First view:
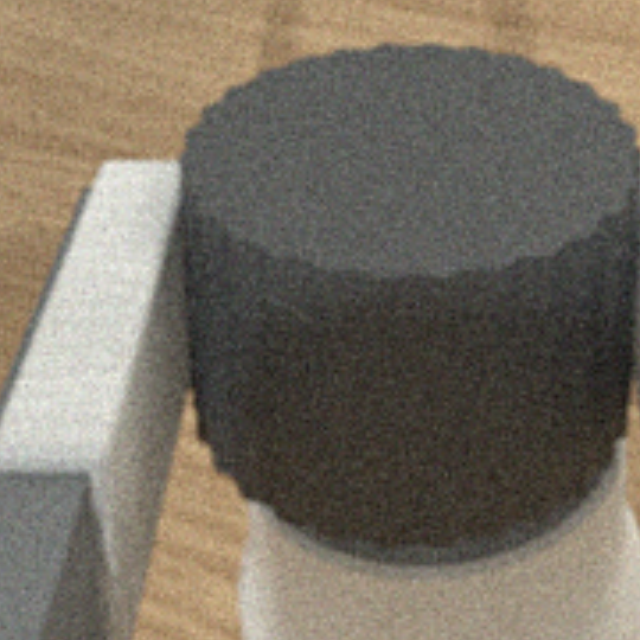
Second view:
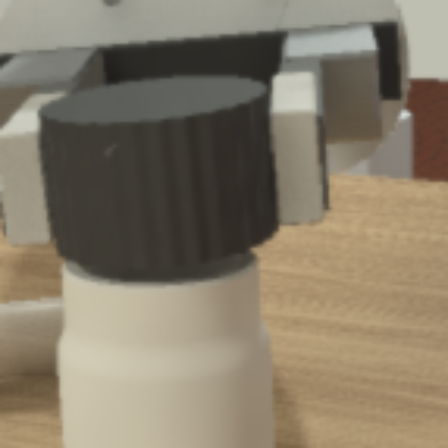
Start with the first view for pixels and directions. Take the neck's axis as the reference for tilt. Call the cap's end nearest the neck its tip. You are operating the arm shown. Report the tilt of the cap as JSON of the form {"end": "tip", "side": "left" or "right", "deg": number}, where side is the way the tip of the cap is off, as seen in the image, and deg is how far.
{"end": "tip", "side": "left", "deg": 3.4}

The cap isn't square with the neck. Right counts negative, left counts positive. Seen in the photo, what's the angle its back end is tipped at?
-3.4°

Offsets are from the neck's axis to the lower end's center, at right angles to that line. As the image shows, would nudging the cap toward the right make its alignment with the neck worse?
No

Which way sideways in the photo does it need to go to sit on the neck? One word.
right
